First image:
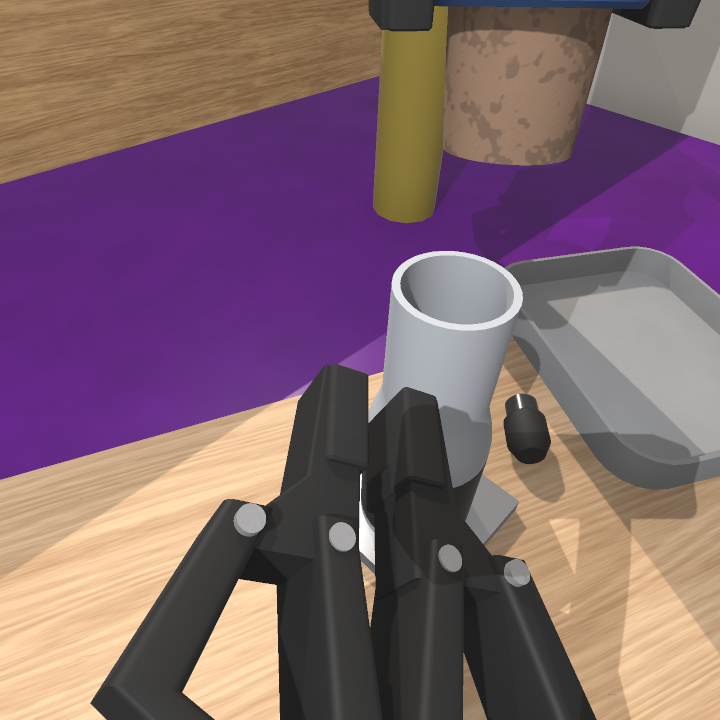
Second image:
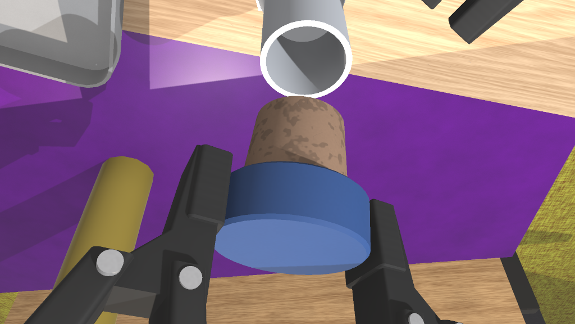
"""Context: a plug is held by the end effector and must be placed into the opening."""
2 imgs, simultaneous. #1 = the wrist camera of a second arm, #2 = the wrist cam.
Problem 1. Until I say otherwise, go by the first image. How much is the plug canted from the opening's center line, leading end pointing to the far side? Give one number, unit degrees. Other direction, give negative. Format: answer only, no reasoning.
-10
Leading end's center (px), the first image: (505, 149)
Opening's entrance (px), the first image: (456, 287)
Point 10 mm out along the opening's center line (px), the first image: (462, 257)
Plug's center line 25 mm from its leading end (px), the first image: (525, 22)
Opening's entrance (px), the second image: (306, 63)
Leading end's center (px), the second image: (300, 125)
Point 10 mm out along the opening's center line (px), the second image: (306, 78)
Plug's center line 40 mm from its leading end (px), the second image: (288, 239)
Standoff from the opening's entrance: 40.5 mm
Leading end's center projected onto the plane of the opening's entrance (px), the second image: (297, 55)
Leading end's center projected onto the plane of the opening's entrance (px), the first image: (473, 289)

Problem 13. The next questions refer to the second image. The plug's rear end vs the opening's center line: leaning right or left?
Left

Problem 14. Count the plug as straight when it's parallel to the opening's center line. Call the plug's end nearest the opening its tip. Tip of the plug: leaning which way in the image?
Right
